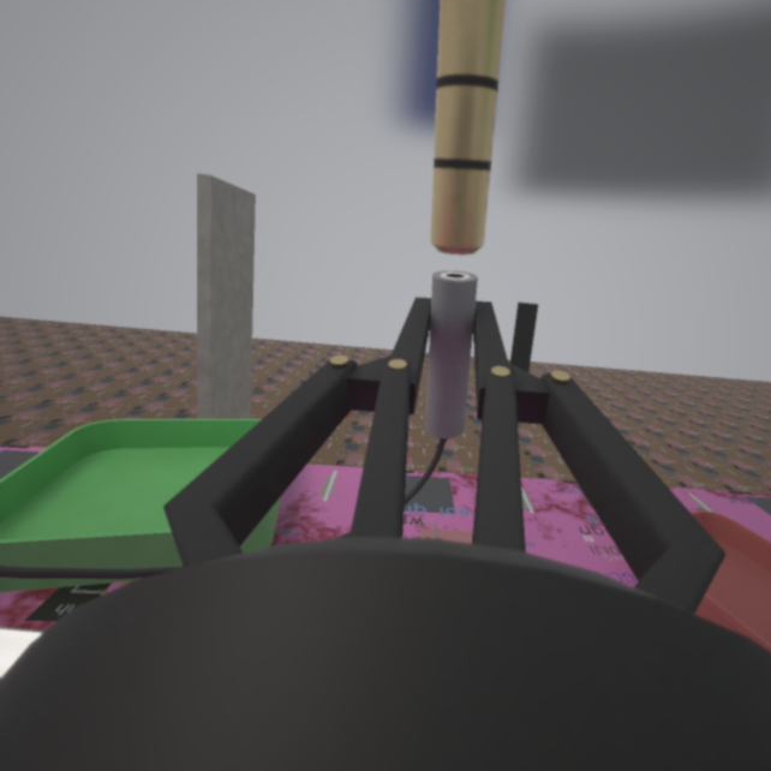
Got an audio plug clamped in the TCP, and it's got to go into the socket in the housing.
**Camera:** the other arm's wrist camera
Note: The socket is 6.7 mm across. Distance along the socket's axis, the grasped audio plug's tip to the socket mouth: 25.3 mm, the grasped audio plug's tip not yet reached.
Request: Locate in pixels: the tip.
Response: (456, 251)
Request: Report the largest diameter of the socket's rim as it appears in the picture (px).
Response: 19 px
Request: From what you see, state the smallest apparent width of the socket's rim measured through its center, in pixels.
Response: 4 px
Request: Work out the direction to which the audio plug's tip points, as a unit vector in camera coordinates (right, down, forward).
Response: [-0.05, 0.93, 0.37]
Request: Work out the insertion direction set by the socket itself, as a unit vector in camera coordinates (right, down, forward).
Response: [-0.05, 0.93, 0.37]
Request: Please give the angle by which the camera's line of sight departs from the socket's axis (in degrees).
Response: 77°
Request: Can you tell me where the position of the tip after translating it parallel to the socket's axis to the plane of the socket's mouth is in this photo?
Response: (444, 431)
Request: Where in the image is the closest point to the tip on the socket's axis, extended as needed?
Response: (460, 201)
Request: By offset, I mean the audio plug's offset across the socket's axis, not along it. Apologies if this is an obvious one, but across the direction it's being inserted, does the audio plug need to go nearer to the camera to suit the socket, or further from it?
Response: further
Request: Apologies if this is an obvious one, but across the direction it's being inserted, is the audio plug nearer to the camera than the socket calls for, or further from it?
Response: nearer
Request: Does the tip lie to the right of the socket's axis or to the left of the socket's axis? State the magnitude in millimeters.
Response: 0.0 mm
